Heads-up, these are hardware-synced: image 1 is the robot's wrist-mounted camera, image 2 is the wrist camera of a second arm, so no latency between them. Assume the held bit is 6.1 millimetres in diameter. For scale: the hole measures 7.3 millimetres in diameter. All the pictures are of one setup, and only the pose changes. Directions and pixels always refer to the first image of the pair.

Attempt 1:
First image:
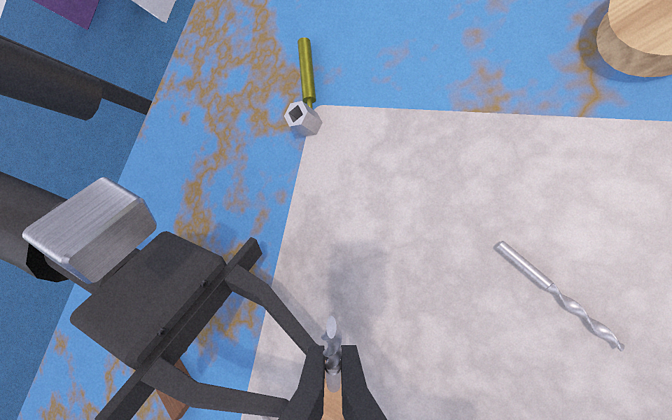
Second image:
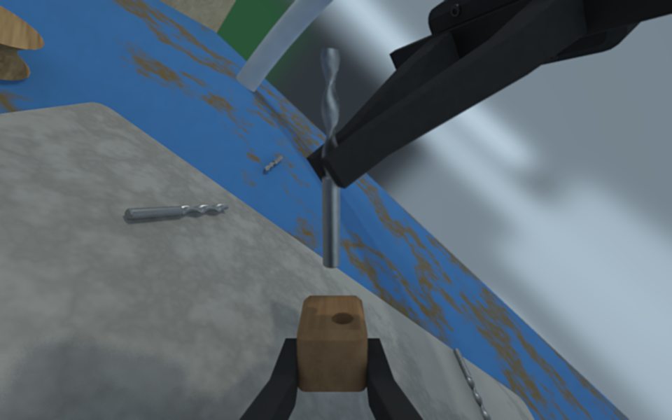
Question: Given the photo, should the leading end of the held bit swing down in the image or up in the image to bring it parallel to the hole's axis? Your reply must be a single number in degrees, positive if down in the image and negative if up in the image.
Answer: 0.0
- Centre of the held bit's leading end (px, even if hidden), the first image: (333, 384)
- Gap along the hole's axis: 16.1 mm

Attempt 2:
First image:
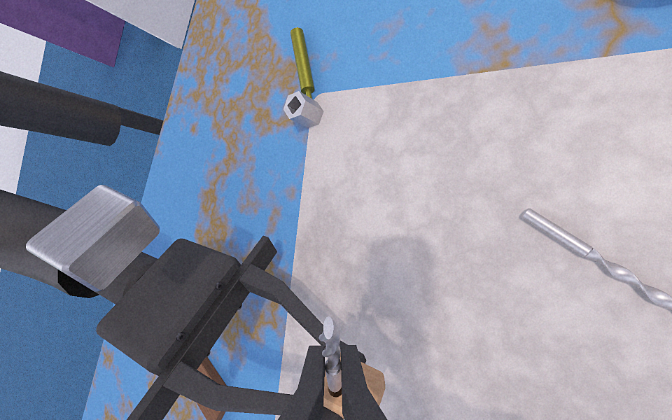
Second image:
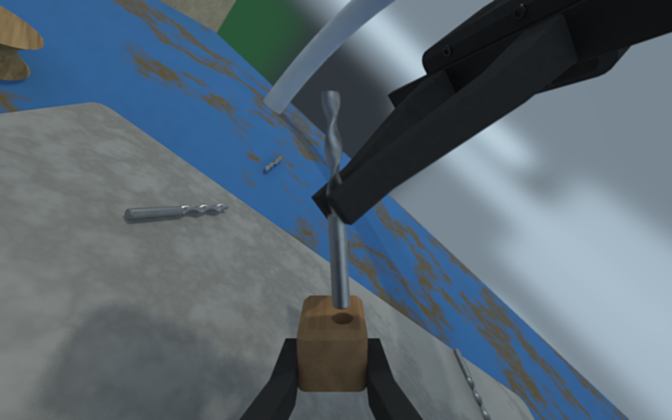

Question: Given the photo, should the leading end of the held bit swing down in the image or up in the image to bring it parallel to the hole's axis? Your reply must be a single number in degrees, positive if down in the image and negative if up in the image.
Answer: 0.4
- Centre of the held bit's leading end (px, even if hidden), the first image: (334, 384)
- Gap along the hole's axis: 4.3 mm
